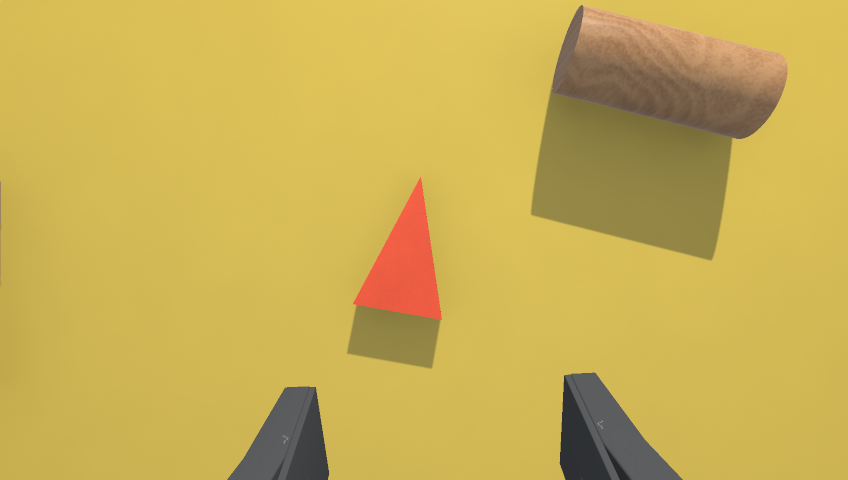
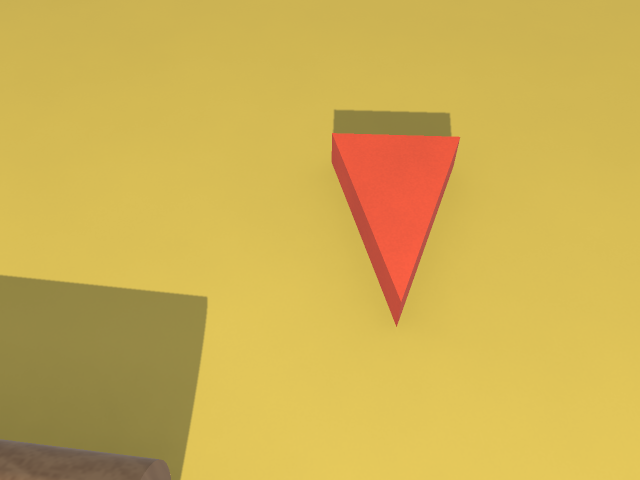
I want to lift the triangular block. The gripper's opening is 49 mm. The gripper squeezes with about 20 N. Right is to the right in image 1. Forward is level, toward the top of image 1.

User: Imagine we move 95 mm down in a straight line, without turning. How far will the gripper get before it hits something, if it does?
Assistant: All the way
